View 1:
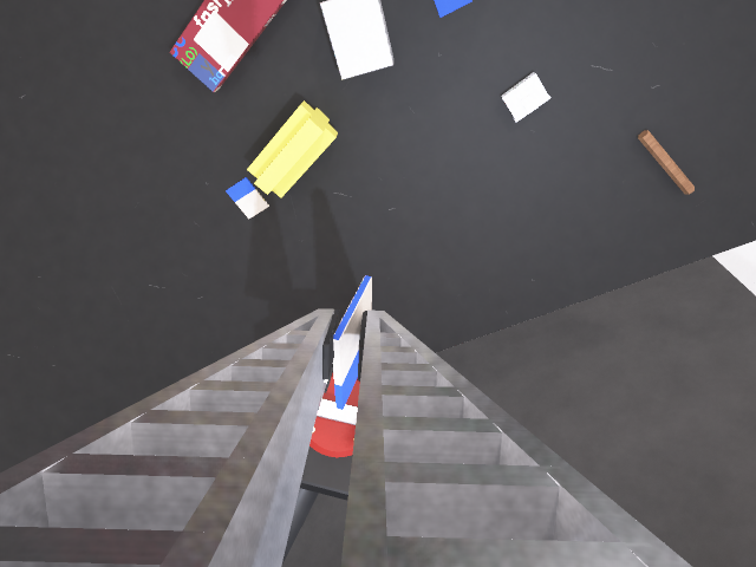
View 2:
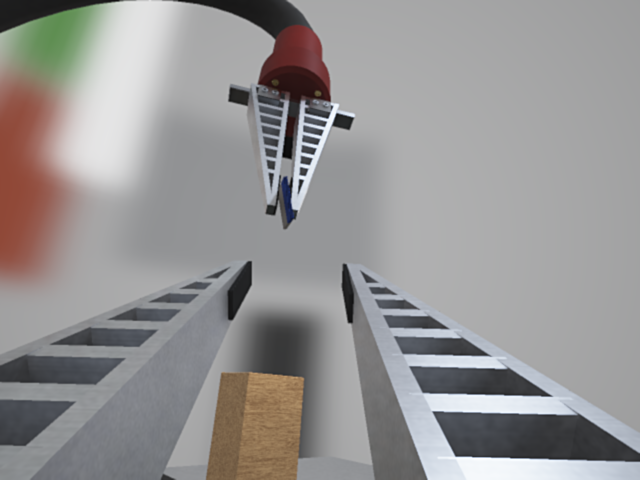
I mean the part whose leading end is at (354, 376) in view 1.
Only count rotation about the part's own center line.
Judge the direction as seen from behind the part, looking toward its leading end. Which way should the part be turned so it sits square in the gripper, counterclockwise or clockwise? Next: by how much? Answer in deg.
counterclockwise, 18°
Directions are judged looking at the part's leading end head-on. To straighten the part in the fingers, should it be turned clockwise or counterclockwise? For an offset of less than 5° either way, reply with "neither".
clockwise
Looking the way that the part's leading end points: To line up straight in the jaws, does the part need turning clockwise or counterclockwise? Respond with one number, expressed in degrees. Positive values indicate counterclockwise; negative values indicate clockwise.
+18
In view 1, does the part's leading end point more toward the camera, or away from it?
away
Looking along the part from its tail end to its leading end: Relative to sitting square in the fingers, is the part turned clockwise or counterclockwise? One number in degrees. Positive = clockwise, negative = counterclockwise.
+18
